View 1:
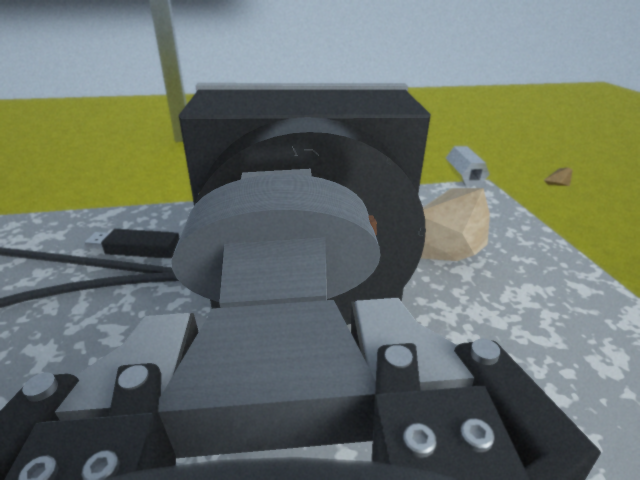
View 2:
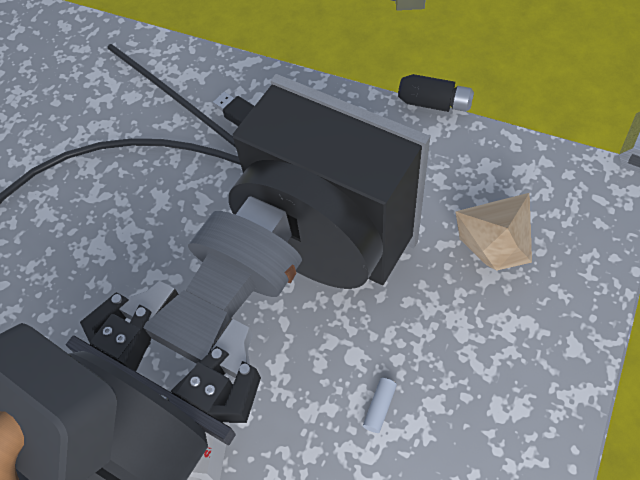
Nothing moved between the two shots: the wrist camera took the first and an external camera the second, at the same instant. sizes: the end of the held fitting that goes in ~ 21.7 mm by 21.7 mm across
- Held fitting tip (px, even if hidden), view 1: (279, 199)
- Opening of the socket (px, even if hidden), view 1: (283, 222)
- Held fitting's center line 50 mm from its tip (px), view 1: (276, 297)
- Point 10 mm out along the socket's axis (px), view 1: (282, 237)
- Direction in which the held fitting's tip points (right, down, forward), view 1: [-0.07, -0.54, 0.84]
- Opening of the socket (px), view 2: (279, 221)
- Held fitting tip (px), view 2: (271, 215)
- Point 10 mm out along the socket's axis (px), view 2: (269, 236)
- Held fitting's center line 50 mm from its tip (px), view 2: (216, 293)
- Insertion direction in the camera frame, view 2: [0.50, -0.77, 0.39]
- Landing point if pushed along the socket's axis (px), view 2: (275, 209)
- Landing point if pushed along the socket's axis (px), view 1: (279, 194)
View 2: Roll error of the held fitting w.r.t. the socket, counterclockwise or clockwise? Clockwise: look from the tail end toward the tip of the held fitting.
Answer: Counterclockwise
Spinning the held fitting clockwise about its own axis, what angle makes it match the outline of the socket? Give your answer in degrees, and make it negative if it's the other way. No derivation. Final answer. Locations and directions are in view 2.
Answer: 3
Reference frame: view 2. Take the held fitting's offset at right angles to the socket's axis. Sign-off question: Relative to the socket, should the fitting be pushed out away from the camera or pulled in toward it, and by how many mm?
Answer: Out away from the camera, 10 mm
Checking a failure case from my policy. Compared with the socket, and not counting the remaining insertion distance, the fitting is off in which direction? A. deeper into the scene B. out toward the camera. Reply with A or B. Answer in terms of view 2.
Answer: B
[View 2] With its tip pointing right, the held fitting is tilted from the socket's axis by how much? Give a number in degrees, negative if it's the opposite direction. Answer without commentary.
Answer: 0
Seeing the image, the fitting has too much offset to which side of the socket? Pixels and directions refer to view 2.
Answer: The left
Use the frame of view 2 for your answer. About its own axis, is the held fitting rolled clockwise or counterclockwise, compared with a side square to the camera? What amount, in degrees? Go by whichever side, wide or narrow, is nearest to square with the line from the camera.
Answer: Counterclockwise, 27°
